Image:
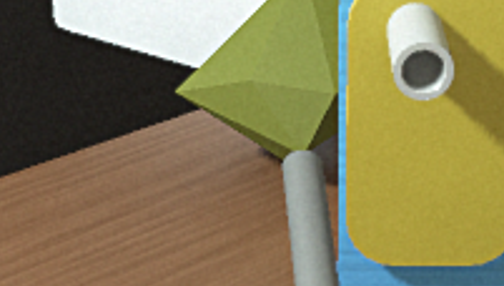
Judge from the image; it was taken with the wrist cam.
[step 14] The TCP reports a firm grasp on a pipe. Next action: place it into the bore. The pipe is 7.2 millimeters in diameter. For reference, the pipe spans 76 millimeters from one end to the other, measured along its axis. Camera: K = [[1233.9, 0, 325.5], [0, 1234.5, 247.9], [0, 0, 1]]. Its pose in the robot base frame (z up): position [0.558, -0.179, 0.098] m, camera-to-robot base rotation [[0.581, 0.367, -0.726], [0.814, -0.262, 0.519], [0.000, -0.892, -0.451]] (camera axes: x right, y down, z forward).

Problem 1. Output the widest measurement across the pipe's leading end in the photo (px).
40 px
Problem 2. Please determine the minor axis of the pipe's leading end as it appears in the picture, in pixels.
30 px
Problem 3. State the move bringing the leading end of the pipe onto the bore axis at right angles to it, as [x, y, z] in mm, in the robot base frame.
[13.1, 18.3, 12.4]
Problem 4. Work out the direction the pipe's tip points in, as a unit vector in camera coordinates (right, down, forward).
[-0.10, -0.71, 0.70]
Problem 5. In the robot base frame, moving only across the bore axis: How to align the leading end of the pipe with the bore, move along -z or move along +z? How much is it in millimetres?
+z, 12.4 mm
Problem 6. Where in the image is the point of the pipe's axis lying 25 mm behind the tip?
(314, 264)
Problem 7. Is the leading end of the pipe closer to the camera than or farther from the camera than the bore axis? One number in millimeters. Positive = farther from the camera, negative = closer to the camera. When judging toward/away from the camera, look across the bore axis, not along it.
10.4
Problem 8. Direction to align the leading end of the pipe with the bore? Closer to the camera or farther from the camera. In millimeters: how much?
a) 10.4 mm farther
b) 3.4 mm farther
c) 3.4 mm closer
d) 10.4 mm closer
d
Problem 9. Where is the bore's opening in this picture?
(423, 71)
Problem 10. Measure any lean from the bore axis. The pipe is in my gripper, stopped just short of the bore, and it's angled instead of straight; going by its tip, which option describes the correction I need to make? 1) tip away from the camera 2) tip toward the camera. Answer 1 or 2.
1
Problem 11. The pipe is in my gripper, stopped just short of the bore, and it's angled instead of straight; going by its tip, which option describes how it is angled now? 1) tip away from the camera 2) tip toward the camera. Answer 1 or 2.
2
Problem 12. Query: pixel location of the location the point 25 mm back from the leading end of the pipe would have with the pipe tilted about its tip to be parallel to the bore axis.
(299, 225)
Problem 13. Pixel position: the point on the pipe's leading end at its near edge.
(300, 150)
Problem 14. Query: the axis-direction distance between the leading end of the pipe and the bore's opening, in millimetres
15.6 mm
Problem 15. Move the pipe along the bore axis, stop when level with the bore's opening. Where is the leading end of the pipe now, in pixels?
(303, 133)
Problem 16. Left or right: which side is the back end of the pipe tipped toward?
Right
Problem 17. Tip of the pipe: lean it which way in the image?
Right
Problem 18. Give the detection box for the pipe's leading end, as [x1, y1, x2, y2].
[282, 149, 322, 180]
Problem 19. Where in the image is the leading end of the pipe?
(302, 165)
